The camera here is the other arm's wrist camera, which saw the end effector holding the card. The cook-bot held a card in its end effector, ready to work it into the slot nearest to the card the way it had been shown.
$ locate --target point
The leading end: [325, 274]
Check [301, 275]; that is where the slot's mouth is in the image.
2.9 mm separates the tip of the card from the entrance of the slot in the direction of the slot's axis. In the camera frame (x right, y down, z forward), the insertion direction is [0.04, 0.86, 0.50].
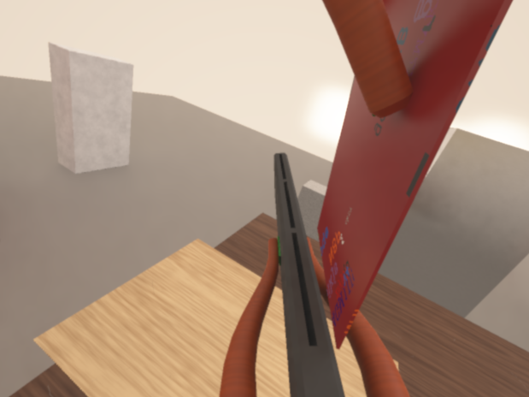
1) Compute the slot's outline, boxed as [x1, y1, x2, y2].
[291, 232, 317, 346]

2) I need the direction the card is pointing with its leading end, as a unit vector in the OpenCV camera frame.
[-0.06, 0.82, 0.57]

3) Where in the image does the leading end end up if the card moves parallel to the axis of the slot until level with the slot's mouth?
[324, 279]

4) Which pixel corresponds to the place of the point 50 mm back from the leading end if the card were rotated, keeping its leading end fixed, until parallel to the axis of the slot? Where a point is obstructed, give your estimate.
[340, 145]

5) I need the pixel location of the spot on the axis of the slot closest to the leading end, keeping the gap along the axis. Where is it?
[301, 270]

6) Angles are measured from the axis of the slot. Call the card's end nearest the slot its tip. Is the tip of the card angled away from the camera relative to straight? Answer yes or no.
yes

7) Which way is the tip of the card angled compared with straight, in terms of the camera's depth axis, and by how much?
Away from the camera, 3°

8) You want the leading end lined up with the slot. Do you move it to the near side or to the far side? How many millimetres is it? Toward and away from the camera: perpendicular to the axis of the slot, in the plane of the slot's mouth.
Far side, 0.6 mm

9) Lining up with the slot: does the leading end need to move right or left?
Left

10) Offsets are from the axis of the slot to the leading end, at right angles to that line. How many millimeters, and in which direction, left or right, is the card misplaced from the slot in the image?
9.1 mm, right

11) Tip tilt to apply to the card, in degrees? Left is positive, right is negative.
-7°

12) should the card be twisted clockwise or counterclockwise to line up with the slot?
counterclockwise

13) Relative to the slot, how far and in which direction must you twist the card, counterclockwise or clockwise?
Twist it 4° counterclockwise.

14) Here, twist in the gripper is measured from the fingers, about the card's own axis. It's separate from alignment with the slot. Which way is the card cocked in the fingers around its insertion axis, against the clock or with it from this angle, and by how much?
Against the clock, 16°
